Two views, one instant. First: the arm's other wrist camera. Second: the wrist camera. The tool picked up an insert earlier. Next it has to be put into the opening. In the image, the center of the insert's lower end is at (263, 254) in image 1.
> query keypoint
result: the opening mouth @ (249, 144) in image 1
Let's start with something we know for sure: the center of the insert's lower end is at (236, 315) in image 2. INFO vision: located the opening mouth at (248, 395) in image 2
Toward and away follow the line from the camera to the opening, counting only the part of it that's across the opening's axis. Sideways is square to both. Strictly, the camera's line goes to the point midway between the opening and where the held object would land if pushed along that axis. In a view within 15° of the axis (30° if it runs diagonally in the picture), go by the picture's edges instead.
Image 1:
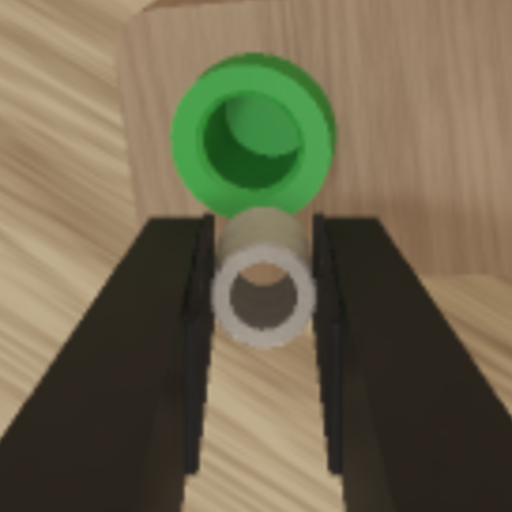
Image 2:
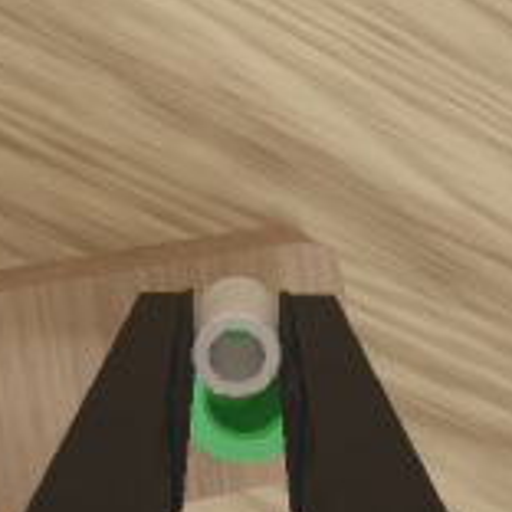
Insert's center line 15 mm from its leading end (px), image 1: (263, 294)
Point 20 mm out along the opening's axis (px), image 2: (277, 441)
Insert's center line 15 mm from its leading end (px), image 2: (236, 354)
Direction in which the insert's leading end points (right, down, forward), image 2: [0.02, -0.20, 0.98]
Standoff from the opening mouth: 2.8 mm
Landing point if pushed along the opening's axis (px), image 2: (233, 310)
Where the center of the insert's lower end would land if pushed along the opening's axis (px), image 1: (267, 245)
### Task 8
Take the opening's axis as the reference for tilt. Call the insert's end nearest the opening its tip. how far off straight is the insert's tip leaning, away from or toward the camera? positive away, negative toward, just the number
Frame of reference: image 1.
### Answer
+11°
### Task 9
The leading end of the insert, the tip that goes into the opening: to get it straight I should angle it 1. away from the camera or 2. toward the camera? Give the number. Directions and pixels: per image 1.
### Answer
2
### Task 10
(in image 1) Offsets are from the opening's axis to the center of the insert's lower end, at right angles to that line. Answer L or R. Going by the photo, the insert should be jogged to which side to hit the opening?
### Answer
L
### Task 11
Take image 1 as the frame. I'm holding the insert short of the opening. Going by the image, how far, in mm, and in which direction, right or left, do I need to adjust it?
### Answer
8.5 mm, left
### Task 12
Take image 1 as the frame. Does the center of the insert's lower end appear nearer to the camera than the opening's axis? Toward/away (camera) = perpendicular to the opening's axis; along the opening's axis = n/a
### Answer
No
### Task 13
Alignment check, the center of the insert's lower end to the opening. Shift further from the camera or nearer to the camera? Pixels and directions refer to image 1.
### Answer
Nearer
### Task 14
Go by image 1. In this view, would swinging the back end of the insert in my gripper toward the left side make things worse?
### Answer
No
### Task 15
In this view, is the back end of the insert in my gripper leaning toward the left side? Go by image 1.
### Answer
No
